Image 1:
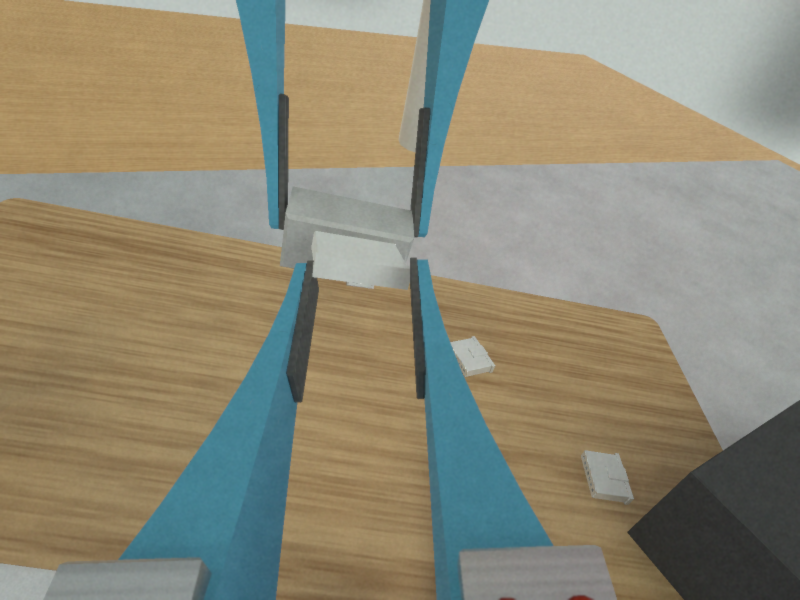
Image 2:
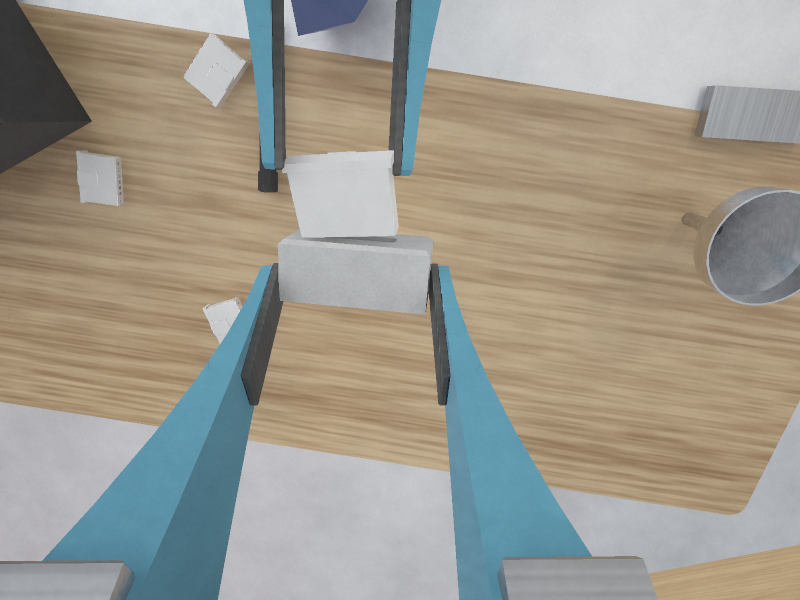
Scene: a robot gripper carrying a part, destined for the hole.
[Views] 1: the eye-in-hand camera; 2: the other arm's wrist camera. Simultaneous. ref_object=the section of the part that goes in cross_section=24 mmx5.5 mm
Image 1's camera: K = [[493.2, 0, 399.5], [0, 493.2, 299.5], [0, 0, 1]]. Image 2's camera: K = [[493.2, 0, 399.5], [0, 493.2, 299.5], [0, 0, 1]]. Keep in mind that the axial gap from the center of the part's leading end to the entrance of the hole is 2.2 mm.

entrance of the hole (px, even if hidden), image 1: [354, 256]
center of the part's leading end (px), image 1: [354, 246]
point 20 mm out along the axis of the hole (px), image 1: [350, 301]
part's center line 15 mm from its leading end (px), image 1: [361, 266]
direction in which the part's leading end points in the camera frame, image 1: [-0.21, -0.46, 0.86]
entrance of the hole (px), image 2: [350, 236]
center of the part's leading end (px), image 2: [350, 232]
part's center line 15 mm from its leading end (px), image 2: [340, 174]
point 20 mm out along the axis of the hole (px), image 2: [352, 157]
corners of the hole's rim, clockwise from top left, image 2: [302, 235], [308, 231], [397, 238], [395, 242]
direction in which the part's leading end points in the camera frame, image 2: [0.09, 0.82, 0.56]
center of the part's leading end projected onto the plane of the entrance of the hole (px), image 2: [350, 241]
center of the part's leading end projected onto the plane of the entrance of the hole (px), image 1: [354, 241]
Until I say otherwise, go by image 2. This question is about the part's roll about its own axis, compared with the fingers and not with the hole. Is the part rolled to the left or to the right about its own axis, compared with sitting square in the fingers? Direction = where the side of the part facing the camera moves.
left
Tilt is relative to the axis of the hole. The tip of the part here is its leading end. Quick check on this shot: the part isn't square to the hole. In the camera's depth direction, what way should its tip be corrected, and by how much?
Toward the camera, 15°
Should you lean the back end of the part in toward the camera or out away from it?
away
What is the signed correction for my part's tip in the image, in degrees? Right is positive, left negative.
-10°
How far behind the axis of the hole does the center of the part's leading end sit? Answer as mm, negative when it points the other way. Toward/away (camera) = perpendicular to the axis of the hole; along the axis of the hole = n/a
-5
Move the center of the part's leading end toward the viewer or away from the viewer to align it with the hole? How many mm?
away, 5 mm
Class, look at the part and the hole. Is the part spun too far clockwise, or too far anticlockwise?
clockwise
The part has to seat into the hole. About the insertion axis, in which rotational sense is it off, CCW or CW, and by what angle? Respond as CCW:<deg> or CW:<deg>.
CW:2
